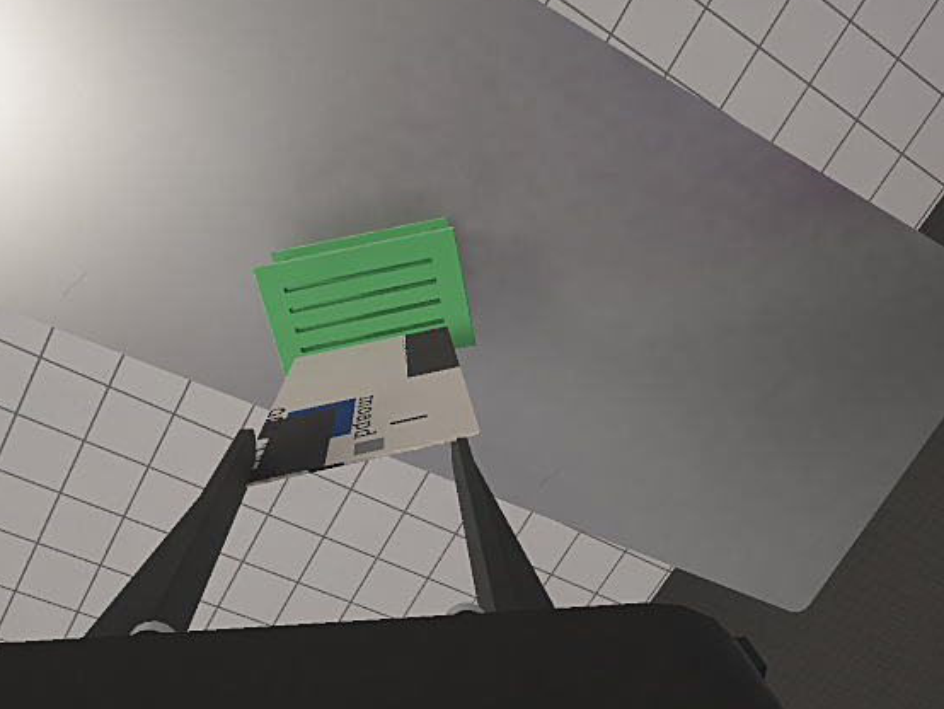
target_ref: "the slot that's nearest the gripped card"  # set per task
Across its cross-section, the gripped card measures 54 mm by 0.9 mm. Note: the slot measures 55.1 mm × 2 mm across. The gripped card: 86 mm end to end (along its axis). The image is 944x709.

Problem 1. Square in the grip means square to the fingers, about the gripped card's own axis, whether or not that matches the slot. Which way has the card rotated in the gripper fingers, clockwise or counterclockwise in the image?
Counterclockwise

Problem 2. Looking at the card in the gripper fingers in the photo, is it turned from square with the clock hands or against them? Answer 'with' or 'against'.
against

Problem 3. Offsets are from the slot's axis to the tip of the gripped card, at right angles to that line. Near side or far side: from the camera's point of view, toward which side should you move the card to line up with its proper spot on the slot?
Far side

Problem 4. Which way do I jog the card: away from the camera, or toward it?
away
